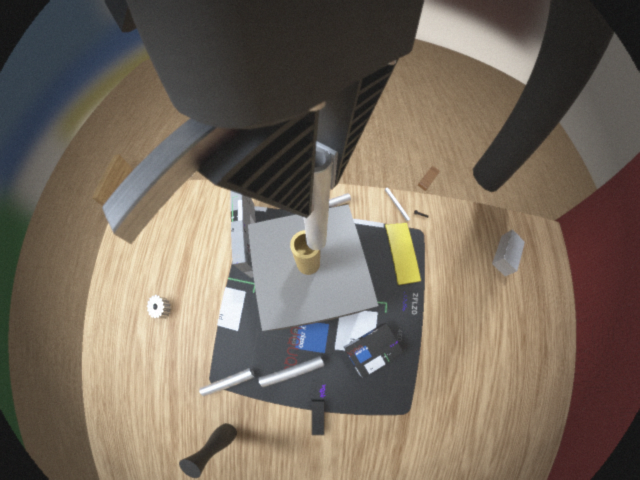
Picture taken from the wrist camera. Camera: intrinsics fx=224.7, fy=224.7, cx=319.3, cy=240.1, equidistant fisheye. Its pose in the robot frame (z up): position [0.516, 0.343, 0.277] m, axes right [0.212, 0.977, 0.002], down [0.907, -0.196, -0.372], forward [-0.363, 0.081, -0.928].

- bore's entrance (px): (305, 244)
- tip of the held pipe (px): (316, 241)
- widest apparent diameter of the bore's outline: 23 px
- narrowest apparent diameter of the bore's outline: 22 px
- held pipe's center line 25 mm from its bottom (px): (316, 226)
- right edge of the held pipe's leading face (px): (326, 240)
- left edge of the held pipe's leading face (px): (306, 241)
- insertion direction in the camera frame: [0.00, 0.37, 0.93]
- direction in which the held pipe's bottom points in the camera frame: [0.00, 0.37, 0.93]
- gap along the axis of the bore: 0.1 mm
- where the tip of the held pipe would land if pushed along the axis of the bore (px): (316, 241)
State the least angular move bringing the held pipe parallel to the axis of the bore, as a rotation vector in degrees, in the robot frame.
[0, 0, 0]
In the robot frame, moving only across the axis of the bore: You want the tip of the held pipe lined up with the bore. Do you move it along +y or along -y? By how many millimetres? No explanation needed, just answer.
8.5 mm -y
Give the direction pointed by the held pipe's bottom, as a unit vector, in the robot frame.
[0.00, 0.00, -1.00]
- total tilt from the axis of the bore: 0°
